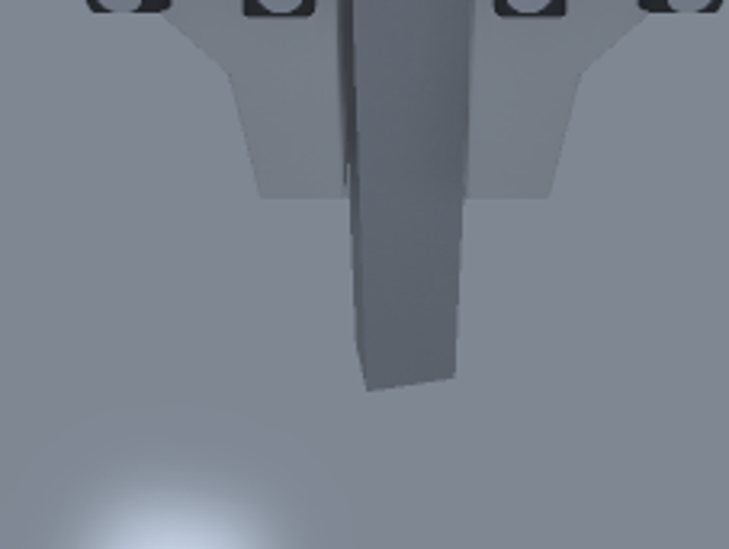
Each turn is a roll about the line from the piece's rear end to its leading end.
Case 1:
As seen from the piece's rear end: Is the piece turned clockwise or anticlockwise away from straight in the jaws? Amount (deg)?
12° anticlockwise
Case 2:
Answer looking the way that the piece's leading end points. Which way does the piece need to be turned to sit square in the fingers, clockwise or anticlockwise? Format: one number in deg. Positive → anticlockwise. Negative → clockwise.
-12
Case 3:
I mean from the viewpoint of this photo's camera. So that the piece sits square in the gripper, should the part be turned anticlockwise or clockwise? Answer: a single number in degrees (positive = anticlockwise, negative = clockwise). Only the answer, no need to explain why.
-12
